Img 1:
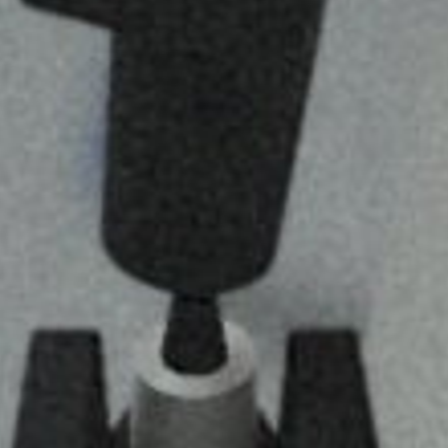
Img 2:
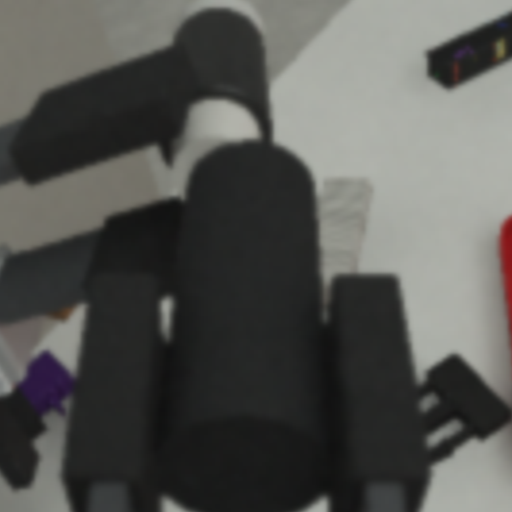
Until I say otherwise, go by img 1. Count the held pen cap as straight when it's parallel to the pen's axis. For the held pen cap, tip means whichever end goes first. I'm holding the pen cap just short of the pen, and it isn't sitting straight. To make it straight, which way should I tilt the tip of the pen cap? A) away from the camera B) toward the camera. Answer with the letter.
B

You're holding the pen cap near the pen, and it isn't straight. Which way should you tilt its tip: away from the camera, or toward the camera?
toward

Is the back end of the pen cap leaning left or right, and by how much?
Right, 6°

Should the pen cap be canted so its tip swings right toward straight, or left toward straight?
Right

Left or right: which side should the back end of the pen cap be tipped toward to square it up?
Left

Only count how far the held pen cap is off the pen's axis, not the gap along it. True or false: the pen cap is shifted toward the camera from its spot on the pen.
False

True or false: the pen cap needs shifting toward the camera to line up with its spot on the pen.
True
